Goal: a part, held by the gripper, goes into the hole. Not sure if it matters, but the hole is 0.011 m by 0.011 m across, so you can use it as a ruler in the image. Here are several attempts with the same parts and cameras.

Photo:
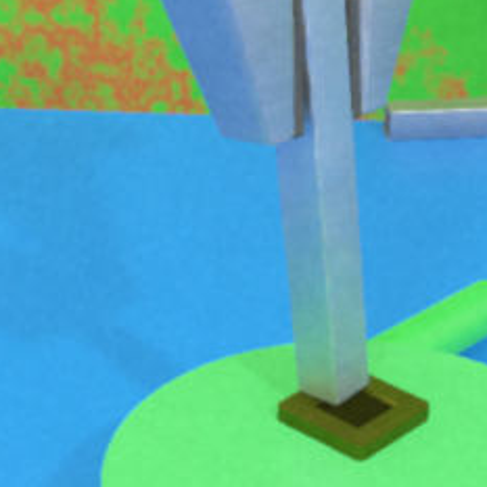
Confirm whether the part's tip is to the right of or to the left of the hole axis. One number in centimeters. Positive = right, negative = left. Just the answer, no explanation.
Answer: -0.4
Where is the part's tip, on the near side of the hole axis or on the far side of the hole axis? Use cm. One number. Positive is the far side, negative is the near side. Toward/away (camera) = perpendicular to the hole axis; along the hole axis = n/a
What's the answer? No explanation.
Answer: 0.4
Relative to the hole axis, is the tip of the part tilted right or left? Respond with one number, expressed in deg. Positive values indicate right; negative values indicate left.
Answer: 6
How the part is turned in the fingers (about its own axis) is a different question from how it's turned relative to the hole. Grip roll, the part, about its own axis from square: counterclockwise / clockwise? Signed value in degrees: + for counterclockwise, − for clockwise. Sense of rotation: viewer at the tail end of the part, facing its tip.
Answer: -1
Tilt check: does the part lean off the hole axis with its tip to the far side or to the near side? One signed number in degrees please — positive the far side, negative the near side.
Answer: 1
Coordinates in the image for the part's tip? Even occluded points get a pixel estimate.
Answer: (333, 385)
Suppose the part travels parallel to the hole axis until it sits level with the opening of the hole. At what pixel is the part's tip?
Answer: (333, 391)

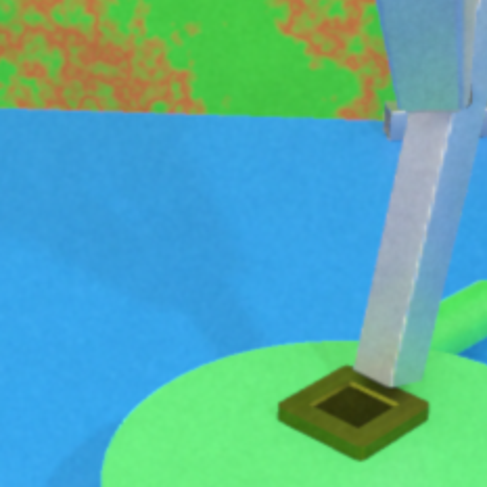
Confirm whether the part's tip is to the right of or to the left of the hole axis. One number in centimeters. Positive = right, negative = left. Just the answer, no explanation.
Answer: 0.6
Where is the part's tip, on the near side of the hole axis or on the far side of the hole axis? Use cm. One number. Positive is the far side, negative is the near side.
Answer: 0.9
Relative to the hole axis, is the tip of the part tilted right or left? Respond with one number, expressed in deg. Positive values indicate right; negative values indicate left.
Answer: -8
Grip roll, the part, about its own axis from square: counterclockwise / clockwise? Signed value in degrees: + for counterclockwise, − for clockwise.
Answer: -27
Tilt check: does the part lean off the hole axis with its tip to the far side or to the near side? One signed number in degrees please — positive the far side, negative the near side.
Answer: -11
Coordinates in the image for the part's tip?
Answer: (387, 374)
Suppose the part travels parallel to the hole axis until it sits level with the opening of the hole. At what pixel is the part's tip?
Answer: (387, 380)

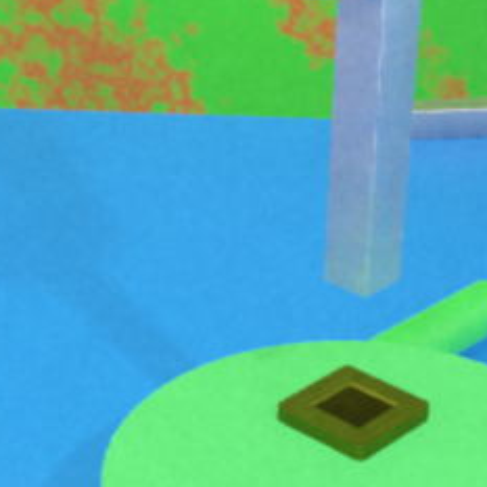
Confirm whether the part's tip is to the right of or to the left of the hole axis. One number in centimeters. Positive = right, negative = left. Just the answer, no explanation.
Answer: 0.0
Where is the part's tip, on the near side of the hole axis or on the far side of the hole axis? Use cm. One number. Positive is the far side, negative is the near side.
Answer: 0.0
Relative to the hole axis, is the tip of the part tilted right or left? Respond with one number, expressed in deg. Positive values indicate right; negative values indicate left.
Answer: 0
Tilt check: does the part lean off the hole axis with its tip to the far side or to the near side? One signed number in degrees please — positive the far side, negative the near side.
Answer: 0
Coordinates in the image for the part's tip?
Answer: (361, 279)
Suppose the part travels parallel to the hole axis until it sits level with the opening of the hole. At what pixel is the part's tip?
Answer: (353, 404)
